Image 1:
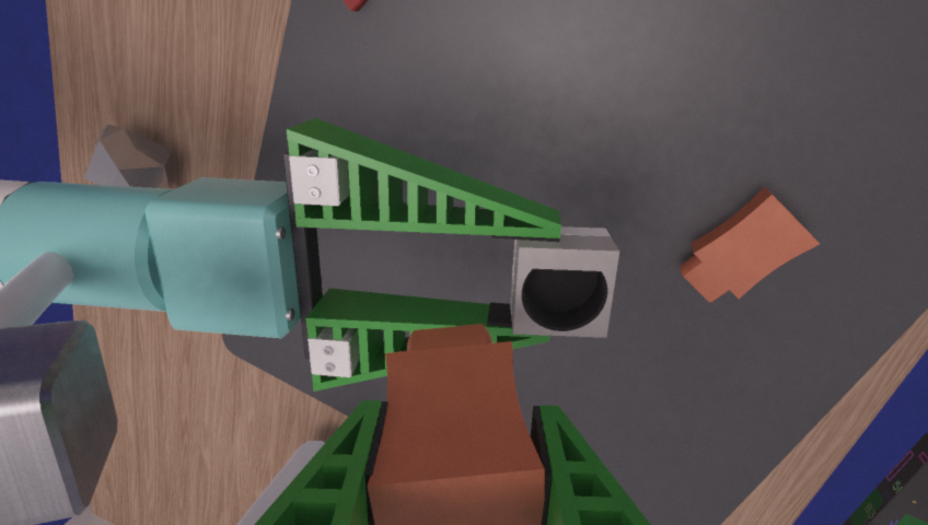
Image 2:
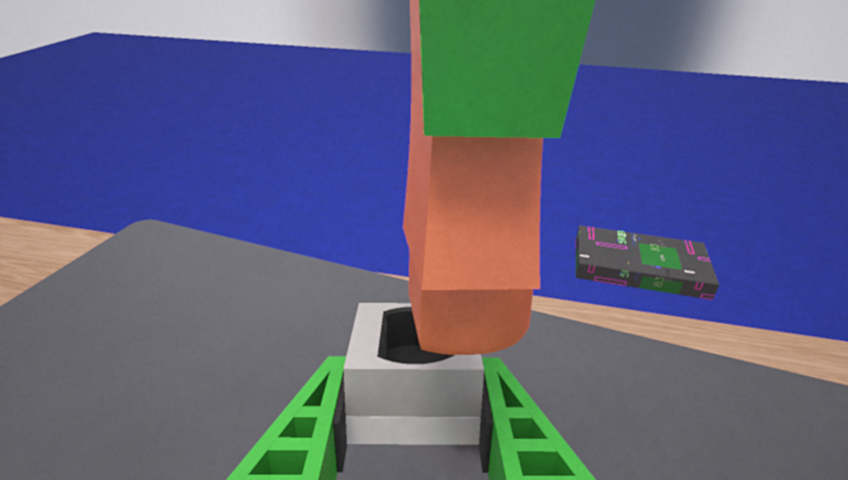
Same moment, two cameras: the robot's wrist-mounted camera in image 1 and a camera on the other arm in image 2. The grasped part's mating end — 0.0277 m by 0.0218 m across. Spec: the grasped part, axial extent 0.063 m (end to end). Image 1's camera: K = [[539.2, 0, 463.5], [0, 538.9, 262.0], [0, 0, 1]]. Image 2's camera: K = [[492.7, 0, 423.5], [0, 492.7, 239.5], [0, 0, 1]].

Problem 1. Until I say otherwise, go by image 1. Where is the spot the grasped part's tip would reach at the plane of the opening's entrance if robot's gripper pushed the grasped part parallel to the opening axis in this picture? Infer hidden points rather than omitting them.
(454, 308)
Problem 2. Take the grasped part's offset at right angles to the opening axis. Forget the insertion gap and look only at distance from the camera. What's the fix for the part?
Move it toward the camera.
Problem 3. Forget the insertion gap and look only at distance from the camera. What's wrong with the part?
Too far from the camera.
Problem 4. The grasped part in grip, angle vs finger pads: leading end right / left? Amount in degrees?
4° left
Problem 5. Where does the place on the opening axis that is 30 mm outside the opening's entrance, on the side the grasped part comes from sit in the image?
(577, 337)
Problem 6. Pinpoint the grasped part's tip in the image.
(449, 346)
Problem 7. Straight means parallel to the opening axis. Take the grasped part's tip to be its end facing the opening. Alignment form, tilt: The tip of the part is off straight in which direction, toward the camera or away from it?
The tip is off straight by 2° toward the camera.
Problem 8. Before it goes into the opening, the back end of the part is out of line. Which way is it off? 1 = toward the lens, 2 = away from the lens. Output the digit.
2
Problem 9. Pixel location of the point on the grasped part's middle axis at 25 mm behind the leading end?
(452, 395)
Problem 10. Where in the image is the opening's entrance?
(564, 294)
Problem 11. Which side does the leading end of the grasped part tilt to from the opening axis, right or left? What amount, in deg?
5° left
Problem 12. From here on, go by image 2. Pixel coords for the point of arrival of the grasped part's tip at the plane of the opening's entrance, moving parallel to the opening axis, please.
(449, 433)
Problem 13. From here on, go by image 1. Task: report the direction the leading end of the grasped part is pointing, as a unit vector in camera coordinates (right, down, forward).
[-0.06, -0.41, 0.91]
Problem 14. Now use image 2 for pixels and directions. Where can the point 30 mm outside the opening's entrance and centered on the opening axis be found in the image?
(415, 232)
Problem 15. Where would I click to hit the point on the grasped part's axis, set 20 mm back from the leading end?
(460, 218)
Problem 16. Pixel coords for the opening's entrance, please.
(414, 332)
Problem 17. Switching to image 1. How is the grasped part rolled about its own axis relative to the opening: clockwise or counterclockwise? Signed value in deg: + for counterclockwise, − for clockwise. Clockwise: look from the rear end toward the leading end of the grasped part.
6
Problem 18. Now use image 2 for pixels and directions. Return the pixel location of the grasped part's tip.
(454, 321)
